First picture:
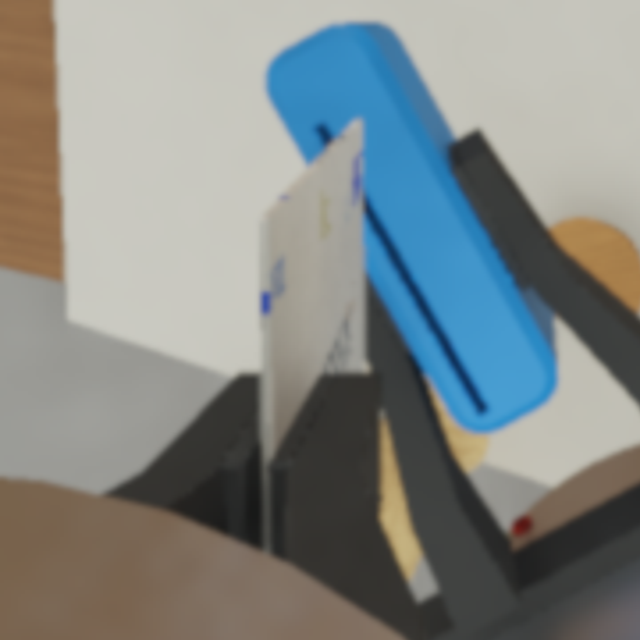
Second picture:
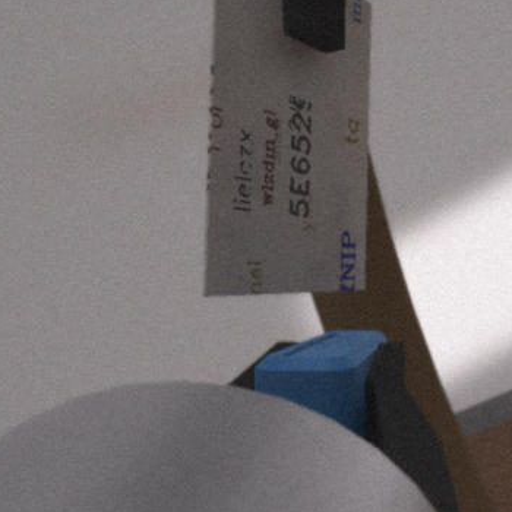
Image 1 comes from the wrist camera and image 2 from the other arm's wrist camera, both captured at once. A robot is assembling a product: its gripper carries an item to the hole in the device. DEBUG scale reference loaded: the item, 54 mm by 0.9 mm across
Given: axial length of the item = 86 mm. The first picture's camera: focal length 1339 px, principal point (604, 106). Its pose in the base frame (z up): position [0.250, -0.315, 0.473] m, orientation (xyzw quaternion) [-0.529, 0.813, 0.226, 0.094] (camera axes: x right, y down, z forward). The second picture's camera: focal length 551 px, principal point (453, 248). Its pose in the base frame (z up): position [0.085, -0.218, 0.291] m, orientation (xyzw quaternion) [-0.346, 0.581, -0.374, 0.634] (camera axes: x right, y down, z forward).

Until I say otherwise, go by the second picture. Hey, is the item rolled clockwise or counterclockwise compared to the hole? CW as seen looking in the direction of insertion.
Clockwise
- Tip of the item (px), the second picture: (297, 292)
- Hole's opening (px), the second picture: (314, 342)

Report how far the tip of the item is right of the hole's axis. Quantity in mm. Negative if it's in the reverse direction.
-4.4

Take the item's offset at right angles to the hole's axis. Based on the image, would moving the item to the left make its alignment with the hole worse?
Yes
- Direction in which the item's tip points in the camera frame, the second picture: [-0.02, 1.00, -0.04]
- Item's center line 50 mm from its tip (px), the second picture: (303, 96)
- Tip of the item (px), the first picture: (361, 291)
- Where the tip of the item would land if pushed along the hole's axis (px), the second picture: (296, 341)
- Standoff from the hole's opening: 12.1 mm
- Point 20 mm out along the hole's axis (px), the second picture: (316, 261)

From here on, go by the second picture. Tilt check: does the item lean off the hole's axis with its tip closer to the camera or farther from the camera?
Farther

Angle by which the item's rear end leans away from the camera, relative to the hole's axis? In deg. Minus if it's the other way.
-2
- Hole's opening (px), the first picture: (402, 271)
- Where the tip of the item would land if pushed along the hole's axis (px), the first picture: (370, 275)

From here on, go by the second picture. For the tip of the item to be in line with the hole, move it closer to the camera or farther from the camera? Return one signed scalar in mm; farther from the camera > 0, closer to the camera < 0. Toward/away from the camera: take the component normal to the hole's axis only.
-3.0

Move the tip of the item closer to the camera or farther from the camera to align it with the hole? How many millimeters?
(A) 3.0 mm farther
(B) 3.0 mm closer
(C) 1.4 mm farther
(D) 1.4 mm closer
B
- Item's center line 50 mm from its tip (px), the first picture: (319, 389)
